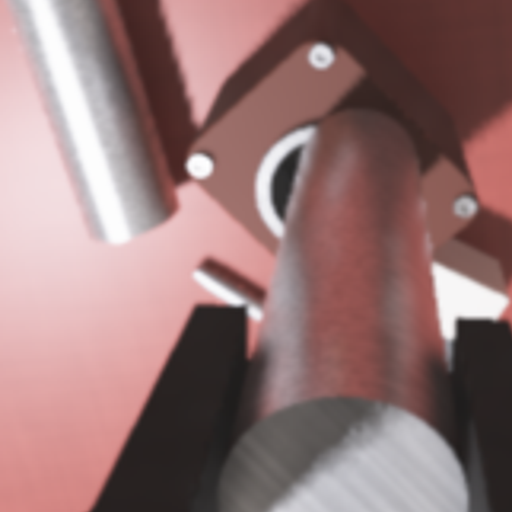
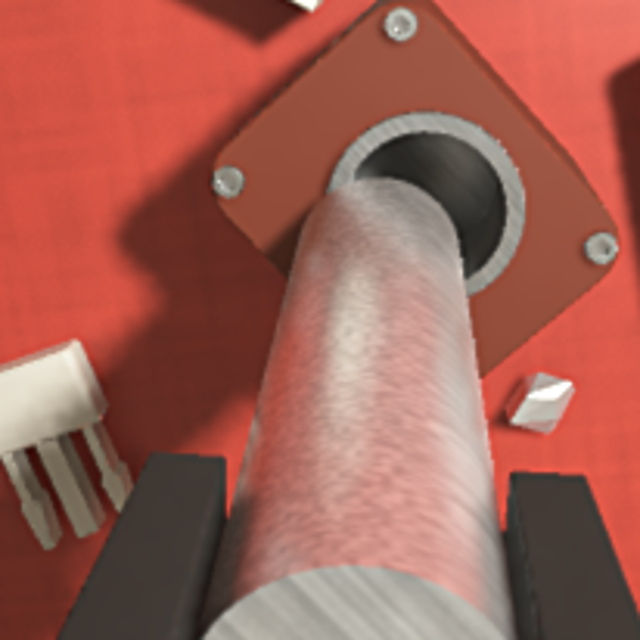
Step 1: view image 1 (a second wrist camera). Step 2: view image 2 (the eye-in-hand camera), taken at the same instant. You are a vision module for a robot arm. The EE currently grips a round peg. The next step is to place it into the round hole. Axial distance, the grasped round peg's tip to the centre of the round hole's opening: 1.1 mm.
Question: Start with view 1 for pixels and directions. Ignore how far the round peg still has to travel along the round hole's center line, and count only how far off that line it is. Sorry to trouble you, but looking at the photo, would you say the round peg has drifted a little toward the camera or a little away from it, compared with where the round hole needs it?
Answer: toward

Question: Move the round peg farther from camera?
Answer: Yes

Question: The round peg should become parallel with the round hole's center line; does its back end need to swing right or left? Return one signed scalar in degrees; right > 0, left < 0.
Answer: 1.4

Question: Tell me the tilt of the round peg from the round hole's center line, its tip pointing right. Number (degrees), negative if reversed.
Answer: 1.4

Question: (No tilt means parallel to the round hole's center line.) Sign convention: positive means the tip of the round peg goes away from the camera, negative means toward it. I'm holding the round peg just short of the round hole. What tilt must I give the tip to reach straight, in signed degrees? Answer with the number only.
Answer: -3.4

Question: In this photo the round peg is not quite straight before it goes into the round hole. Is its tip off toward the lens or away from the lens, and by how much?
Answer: Away from the lens, 3.4°
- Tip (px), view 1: [359, 164]
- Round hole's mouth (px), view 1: [326, 192]
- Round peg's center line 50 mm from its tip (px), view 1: [355, 245]
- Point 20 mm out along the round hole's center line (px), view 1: [323, 226]
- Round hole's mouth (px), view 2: [425, 212]
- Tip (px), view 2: [378, 255]
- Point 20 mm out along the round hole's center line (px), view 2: [425, 238]
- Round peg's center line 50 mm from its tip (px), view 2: [372, 364]
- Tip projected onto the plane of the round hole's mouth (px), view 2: [378, 254]
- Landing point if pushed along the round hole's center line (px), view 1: [359, 163]

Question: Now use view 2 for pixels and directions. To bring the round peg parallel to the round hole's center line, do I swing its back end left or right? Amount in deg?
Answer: Left, 1.3°
